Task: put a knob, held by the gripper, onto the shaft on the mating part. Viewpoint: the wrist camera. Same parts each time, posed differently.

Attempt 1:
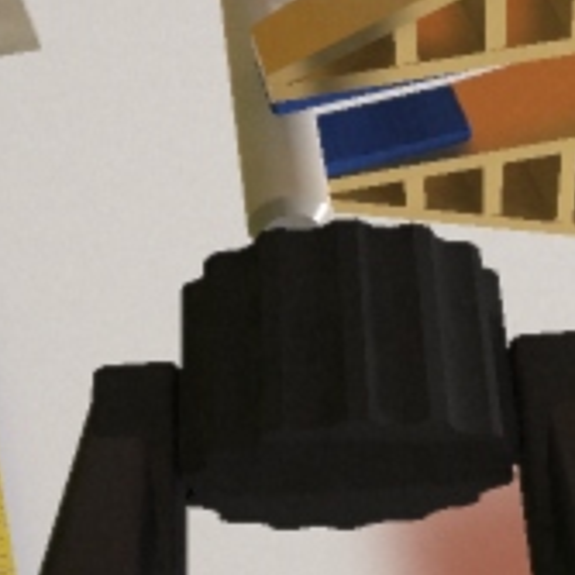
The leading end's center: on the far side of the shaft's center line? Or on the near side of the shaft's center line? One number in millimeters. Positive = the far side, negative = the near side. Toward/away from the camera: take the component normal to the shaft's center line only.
0.1
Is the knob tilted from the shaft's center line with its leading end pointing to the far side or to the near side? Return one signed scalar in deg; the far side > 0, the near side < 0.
-10

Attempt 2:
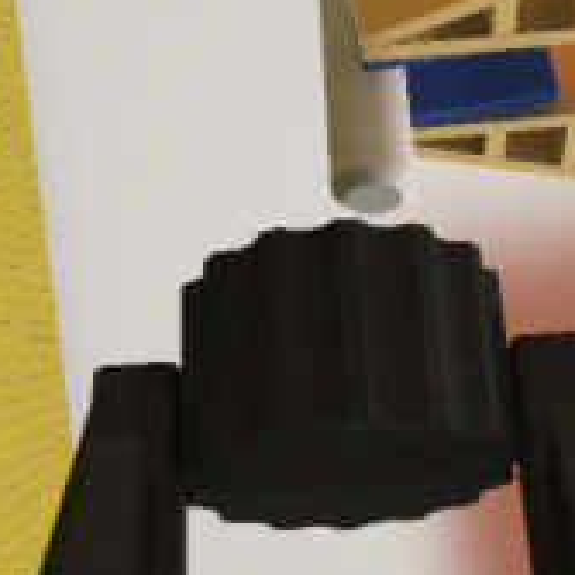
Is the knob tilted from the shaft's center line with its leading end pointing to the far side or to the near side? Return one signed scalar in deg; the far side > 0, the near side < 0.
0

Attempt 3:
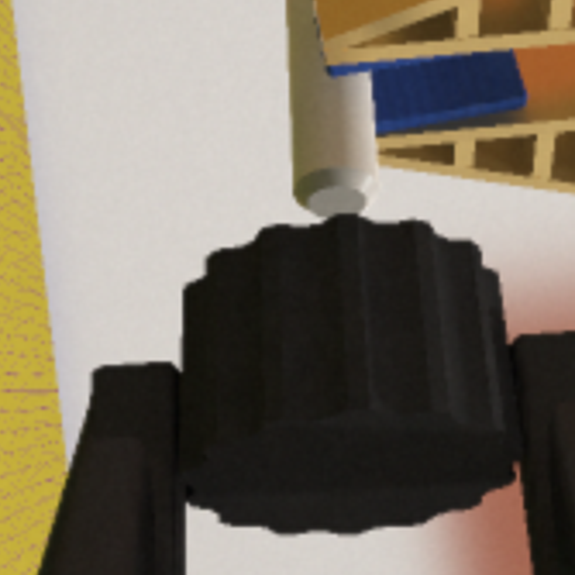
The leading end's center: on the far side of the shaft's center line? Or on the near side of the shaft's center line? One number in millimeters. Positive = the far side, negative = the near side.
1.3
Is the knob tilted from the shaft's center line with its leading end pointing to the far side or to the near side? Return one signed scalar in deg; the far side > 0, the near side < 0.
0

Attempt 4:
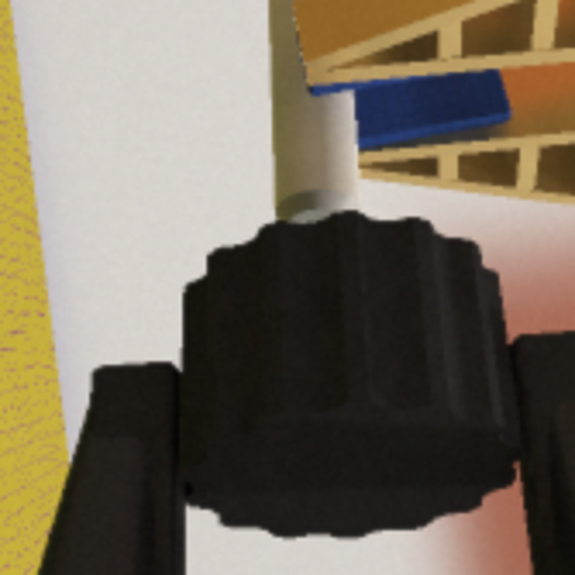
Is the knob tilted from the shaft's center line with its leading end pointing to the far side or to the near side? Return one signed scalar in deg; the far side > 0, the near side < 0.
4
